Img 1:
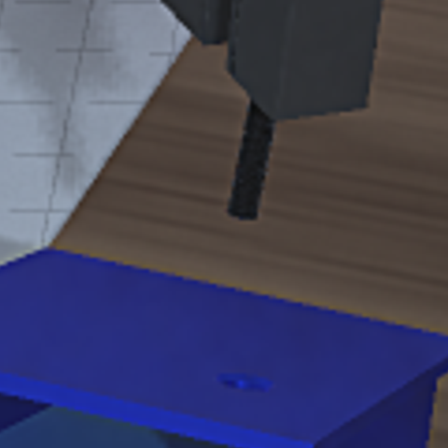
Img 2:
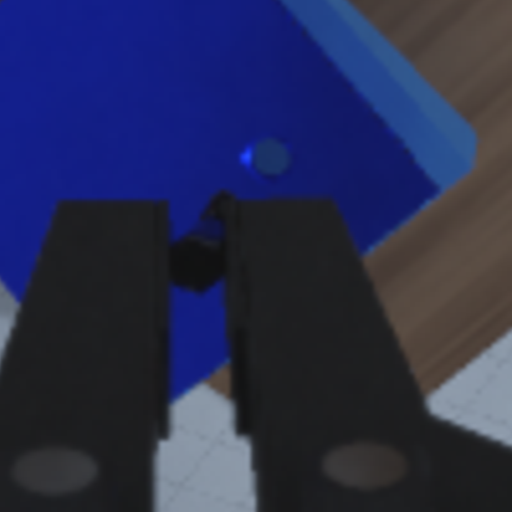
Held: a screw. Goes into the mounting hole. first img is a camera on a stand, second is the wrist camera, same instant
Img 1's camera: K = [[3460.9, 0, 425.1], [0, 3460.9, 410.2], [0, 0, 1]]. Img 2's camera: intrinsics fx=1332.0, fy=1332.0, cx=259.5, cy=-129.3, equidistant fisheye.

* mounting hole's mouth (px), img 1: (245, 381)
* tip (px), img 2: (224, 203)
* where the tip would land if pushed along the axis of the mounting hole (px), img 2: (254, 174)
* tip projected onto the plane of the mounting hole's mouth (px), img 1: (220, 376)
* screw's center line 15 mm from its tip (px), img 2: (207, 239)
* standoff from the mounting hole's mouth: 15.5 mm
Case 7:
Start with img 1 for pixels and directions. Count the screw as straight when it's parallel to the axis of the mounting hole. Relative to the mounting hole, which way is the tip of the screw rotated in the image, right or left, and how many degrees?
Left, 3 degrees
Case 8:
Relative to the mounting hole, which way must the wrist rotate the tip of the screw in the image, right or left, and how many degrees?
Right, 3 degrees
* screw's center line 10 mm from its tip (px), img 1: (262, 112)
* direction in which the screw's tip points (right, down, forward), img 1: [-0.21, 0.91, 0.35]
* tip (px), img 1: (241, 215)
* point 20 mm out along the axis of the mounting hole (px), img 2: (230, 196)
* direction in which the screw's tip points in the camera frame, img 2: [0.07, 0.04, 1.00]
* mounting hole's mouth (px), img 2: (268, 159)
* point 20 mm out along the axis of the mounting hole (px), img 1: (273, 171)
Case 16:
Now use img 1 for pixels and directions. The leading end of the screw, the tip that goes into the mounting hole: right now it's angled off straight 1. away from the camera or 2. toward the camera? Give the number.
1
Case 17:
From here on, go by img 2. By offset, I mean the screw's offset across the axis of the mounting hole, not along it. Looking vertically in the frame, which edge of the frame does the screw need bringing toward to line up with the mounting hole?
The top edge
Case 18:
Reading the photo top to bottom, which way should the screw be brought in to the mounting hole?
Toward the top
